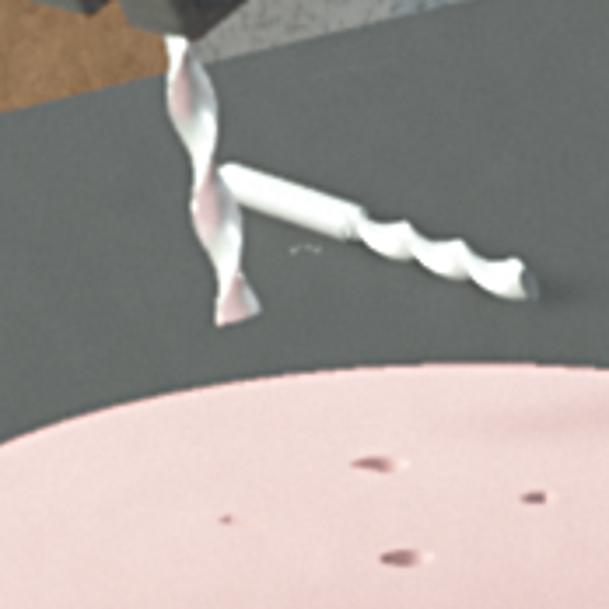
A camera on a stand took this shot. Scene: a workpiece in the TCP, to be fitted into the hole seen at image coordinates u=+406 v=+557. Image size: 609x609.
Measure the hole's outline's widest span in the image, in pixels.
54
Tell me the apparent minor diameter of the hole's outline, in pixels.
17
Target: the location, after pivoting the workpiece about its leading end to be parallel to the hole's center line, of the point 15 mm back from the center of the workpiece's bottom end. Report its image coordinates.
[224, 121]
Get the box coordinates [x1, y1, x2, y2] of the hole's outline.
[379, 548, 433, 566]
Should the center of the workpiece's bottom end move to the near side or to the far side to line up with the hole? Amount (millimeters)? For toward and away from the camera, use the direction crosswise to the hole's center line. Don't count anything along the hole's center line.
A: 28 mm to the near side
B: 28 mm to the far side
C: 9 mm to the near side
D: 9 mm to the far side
A
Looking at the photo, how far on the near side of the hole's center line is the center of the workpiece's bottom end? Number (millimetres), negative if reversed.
-28
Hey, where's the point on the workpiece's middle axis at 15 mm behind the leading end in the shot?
[197, 125]
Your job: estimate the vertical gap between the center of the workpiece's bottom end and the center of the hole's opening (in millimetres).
10
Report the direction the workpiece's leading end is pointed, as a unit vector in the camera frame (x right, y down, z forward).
[0.22, 0.97, 0.14]
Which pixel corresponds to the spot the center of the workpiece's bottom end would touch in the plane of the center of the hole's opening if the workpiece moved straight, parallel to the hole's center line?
[248, 446]
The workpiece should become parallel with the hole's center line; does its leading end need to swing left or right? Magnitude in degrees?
8° left
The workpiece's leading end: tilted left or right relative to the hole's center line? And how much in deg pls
8° right
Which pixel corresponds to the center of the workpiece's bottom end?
[238, 316]
